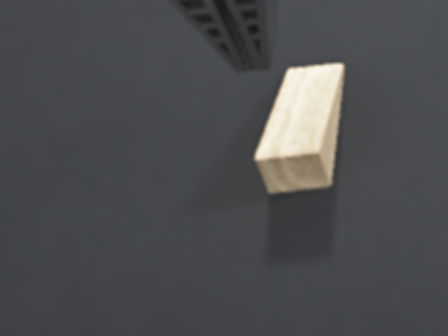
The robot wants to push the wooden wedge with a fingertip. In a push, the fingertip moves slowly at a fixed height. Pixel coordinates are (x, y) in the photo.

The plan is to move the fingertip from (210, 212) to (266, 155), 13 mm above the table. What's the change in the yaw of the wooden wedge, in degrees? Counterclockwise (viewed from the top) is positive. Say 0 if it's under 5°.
11
